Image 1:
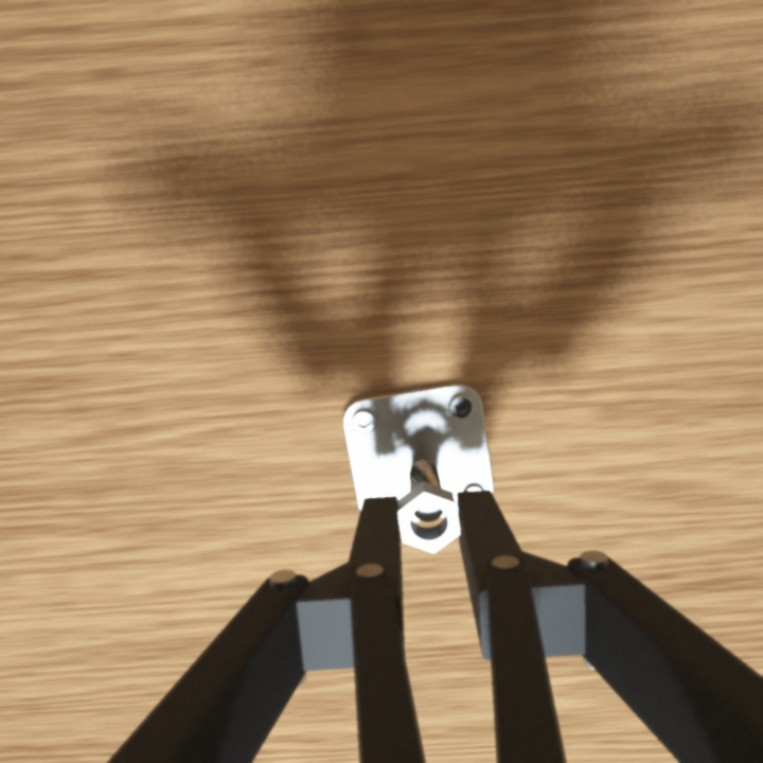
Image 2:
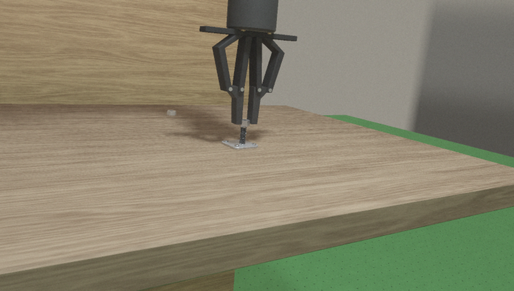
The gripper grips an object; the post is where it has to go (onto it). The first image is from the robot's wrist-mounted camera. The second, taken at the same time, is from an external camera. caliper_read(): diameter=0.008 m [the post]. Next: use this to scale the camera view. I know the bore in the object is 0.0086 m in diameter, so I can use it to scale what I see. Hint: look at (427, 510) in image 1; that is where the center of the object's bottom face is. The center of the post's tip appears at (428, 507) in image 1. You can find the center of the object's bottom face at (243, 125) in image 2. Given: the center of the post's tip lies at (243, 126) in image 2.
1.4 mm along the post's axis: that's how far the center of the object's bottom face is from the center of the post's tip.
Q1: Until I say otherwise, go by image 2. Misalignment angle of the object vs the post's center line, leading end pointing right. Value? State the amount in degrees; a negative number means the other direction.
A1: 0

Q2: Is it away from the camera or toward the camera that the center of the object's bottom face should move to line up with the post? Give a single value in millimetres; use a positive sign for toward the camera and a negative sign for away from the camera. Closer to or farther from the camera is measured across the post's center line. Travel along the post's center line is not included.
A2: 0

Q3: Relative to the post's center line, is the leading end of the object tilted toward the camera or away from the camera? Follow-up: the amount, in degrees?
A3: 0°
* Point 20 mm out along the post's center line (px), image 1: (433, 547)
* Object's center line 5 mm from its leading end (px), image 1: (428, 519)
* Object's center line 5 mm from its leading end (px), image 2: (243, 121)
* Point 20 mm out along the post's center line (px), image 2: (244, 110)
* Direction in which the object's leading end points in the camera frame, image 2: [-0.09, 0.97, 0.23]
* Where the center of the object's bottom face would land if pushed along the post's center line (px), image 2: (243, 126)
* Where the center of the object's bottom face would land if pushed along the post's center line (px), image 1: (427, 507)
